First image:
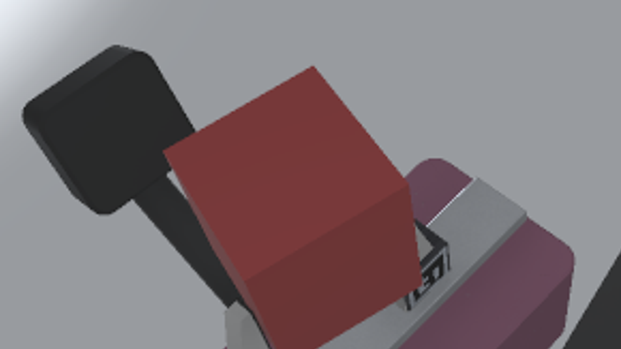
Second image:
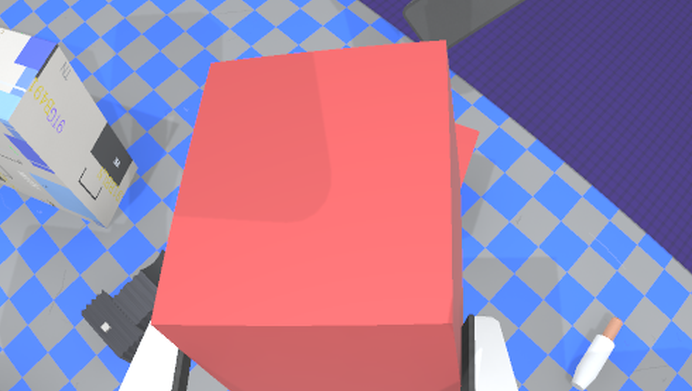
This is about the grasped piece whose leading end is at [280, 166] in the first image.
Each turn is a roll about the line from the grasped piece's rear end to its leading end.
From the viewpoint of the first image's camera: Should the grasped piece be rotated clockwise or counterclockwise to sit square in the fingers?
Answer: Counterclockwise
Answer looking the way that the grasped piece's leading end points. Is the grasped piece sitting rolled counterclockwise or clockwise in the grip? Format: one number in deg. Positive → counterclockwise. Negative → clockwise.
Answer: +14
